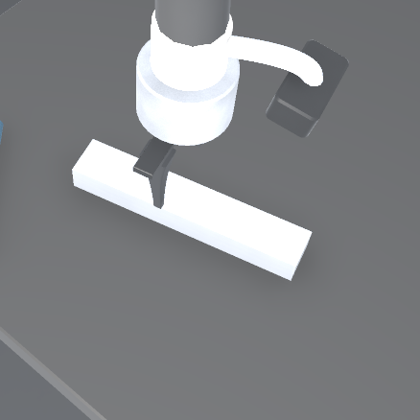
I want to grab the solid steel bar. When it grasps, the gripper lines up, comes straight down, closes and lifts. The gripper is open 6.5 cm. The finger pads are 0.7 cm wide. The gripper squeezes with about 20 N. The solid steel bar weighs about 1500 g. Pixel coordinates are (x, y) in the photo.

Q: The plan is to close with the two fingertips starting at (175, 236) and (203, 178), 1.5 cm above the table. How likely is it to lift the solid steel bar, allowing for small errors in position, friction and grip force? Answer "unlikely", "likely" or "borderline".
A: borderline
